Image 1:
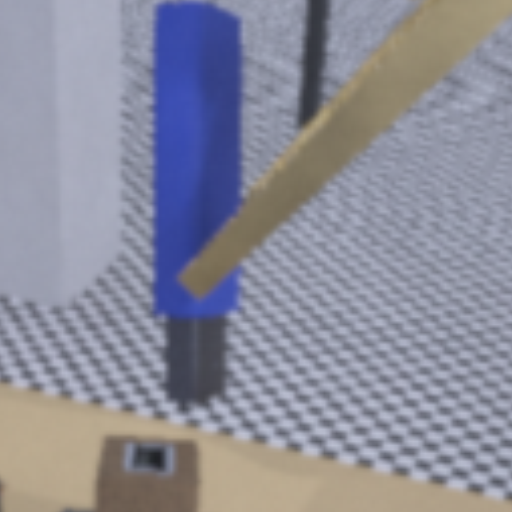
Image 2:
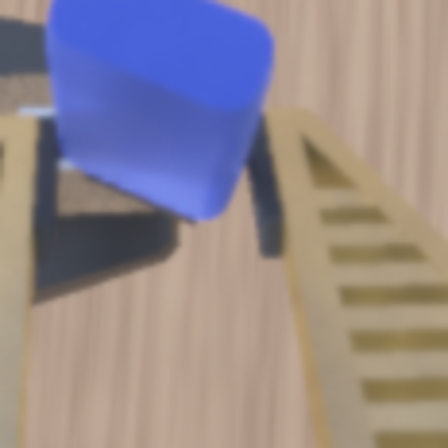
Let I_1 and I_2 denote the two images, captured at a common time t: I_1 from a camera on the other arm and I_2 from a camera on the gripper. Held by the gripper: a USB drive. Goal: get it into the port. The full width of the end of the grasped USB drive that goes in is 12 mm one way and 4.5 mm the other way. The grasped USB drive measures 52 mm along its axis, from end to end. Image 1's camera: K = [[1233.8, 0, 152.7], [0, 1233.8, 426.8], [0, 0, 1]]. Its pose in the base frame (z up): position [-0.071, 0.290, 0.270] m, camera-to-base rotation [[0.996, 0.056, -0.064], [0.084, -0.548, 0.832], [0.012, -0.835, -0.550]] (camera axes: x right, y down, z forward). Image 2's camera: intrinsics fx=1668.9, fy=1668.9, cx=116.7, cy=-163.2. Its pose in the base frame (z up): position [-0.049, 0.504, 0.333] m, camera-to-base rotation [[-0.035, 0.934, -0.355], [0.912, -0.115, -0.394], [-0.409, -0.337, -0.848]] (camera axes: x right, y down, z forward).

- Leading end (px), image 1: (196, 399)
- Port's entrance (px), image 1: (149, 457)
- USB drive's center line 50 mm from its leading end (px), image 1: (199, 30)
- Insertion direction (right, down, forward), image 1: [-0.07, 0.96, 0.25]
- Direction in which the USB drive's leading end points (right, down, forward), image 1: [0.00, 0.99, 0.16]
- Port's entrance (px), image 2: (79, 136)
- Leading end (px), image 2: (148, 182)
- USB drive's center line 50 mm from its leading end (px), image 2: (159, 40)
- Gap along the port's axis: 6.8 mm
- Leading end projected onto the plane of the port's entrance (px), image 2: (153, 191)
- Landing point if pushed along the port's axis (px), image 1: (193, 445)
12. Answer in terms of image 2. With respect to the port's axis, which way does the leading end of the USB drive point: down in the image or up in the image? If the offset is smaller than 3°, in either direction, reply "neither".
Down
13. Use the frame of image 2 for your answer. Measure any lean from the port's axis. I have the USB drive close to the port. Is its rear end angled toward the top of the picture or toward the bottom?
Top
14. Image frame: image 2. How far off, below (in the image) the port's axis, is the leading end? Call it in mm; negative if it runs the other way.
5.8
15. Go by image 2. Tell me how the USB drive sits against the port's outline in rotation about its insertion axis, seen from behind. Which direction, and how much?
Clockwise, 25 degrees
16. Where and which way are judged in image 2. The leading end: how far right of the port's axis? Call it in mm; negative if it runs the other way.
7.8
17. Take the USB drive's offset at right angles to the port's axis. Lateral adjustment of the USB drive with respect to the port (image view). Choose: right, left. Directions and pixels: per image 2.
Left
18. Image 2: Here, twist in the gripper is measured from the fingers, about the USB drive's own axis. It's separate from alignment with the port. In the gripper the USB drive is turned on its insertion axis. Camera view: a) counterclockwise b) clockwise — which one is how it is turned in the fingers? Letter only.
b
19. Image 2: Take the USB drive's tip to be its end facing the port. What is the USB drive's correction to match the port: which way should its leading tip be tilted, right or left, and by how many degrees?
Right, 5 degrees
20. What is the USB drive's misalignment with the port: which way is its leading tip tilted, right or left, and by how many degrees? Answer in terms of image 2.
Left, 5 degrees
